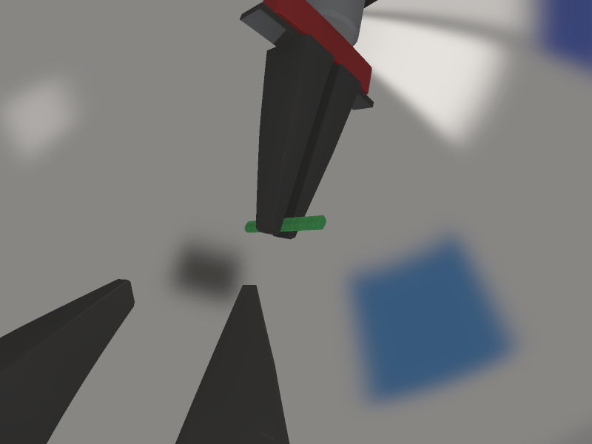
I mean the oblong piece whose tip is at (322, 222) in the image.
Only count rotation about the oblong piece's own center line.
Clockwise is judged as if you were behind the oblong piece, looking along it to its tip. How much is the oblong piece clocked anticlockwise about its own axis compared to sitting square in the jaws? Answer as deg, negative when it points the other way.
+28
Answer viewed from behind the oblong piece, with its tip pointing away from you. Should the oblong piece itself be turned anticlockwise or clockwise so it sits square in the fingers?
Clockwise
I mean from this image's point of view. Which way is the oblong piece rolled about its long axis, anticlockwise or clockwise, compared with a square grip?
Clockwise
